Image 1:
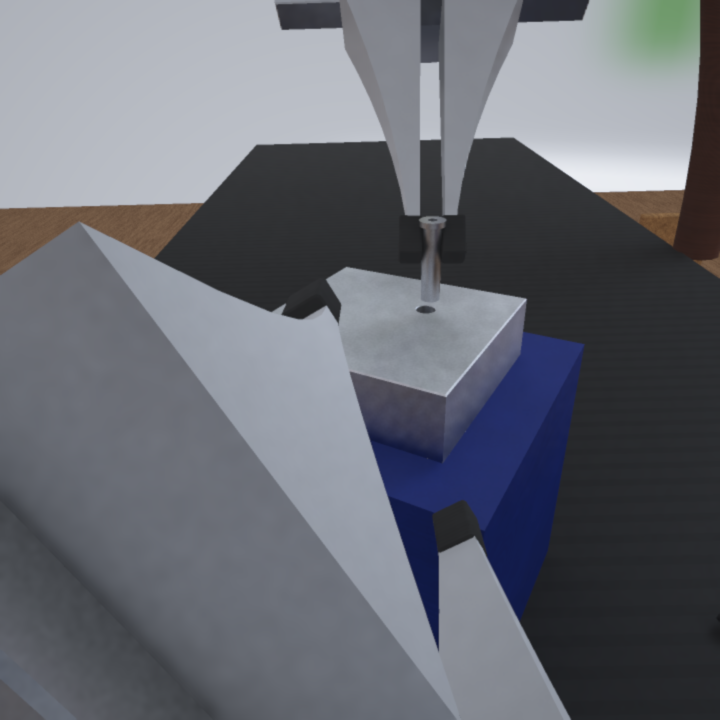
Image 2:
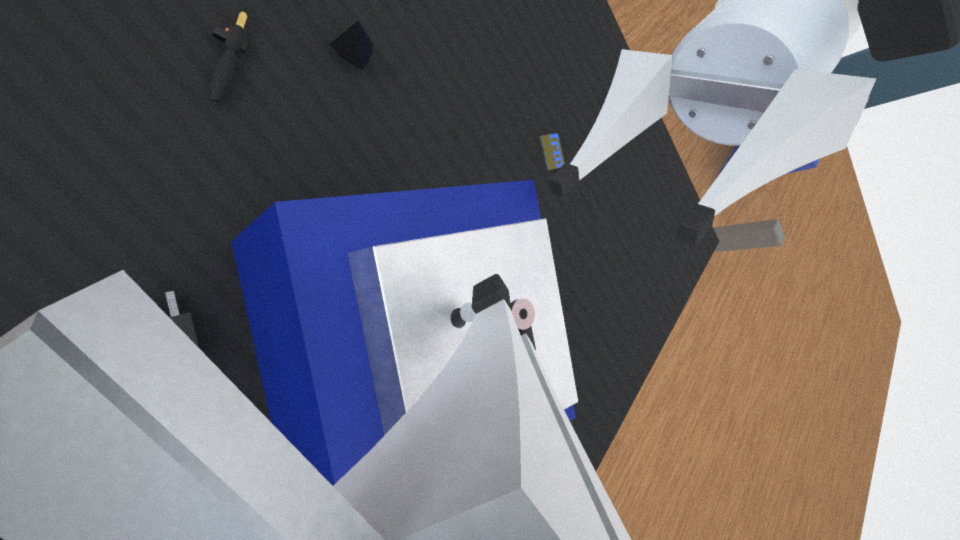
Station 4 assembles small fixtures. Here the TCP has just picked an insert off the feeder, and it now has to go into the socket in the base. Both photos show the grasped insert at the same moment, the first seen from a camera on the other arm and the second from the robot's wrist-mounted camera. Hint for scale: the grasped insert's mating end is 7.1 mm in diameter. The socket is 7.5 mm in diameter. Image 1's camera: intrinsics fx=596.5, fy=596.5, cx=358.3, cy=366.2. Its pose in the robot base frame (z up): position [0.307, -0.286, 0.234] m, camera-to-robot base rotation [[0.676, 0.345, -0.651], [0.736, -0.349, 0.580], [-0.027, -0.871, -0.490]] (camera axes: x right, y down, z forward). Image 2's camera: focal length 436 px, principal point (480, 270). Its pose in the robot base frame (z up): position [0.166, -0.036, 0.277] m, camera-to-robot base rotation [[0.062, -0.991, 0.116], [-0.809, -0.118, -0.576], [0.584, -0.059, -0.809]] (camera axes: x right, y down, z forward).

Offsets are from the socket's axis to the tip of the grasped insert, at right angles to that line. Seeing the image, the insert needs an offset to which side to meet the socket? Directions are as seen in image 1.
The left
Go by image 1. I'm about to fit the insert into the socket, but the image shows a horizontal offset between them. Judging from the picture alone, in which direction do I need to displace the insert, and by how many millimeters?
Left, 1.5 mm.
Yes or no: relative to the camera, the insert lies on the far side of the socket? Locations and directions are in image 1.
No
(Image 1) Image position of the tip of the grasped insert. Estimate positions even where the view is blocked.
(430, 298)
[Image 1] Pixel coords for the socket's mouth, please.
(425, 309)
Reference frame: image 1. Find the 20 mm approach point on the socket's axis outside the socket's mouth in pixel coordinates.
(427, 259)
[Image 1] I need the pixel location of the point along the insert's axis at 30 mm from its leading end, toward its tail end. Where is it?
(432, 220)
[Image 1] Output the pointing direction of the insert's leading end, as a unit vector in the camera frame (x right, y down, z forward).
[0.03, 0.87, 0.49]
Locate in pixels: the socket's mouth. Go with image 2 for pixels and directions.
(459, 317)
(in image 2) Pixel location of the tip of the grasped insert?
(468, 312)
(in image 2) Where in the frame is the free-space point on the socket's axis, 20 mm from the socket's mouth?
(491, 319)
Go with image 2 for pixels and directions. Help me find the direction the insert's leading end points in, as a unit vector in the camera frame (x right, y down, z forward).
[-0.58, 0.06, 0.81]
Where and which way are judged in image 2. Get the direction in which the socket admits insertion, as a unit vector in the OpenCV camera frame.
[-0.58, 0.06, 0.81]
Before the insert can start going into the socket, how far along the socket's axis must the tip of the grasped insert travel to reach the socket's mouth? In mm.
5.2 mm
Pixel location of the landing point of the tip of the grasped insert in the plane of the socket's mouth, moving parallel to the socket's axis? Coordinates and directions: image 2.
(460, 311)
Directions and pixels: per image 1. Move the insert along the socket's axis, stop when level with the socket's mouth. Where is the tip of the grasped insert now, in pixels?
(429, 311)
